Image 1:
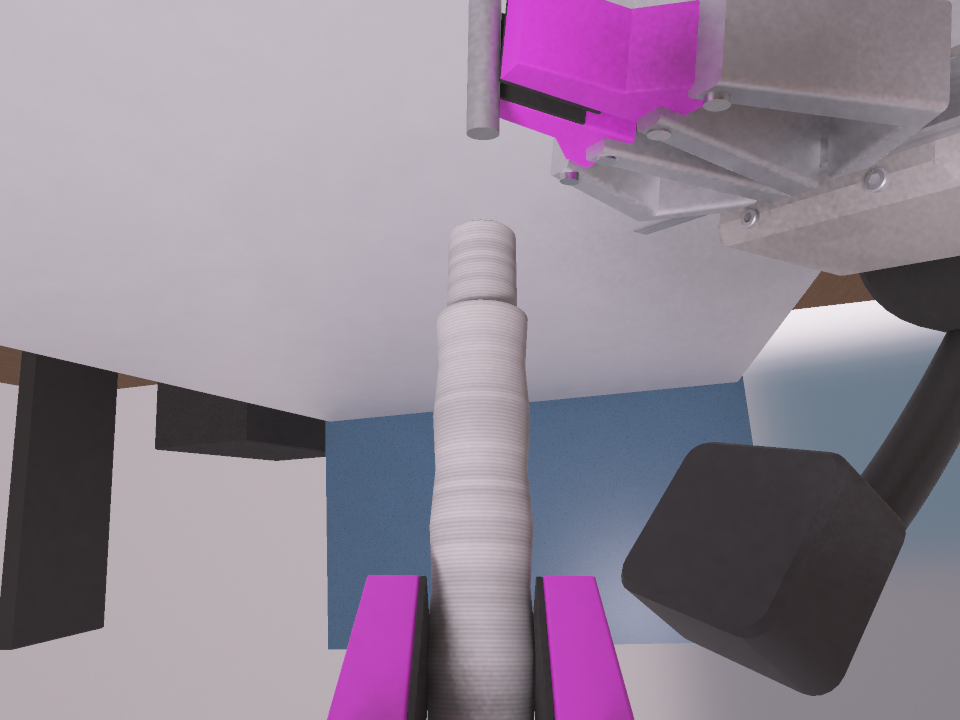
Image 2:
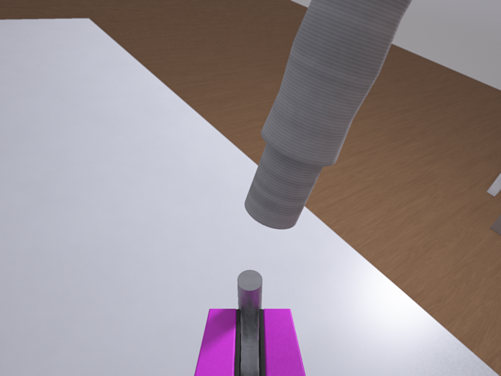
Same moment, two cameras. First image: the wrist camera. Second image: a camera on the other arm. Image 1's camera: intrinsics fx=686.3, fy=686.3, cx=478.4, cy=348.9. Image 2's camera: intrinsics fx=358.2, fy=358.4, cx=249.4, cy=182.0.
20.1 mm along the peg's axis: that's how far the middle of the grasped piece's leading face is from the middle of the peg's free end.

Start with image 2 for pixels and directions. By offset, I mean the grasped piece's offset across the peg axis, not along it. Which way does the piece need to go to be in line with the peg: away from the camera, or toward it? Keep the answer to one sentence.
It needs to go toward the camera.

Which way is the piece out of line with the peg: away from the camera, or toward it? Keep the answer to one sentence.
It is out of line away from the camera.

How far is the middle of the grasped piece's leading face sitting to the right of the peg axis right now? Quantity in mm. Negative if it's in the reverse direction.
4

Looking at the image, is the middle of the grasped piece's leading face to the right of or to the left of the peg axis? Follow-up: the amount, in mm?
right, 4 mm

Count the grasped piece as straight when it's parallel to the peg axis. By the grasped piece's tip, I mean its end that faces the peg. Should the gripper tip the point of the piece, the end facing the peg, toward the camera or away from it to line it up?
Away from it

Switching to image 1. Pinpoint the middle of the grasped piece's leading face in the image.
(482, 237)

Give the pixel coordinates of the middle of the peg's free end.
(482, 133)

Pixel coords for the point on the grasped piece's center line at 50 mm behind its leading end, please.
(481, 536)

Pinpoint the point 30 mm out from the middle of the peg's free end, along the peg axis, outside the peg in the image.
(480, 298)

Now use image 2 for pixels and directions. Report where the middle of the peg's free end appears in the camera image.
(249, 279)

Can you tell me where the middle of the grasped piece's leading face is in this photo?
(270, 212)

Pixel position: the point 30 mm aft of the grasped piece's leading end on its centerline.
(330, 70)

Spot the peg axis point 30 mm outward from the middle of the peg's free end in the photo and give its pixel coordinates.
(249, 178)

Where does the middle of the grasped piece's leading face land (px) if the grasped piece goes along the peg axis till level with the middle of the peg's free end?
(267, 274)

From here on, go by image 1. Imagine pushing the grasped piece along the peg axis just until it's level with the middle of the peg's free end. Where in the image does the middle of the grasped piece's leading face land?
(484, 123)
